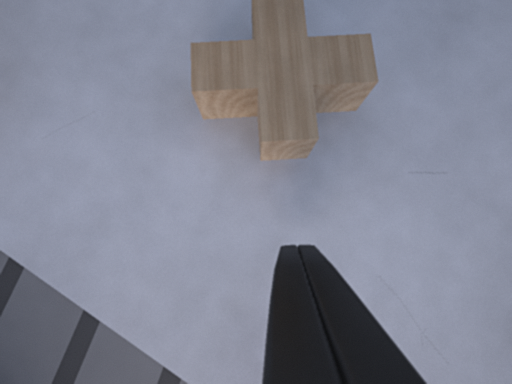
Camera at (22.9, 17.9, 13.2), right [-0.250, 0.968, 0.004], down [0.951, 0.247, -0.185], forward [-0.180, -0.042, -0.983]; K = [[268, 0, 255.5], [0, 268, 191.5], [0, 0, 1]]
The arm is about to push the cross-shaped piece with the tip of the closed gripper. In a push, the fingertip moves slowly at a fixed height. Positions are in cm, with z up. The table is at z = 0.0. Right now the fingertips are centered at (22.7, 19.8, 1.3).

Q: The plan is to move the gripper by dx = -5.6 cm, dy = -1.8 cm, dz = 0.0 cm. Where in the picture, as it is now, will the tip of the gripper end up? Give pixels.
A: (285, 123)

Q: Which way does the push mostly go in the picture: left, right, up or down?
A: up

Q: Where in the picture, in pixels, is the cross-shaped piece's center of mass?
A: (280, 79)

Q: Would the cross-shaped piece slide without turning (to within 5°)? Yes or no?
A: Yes
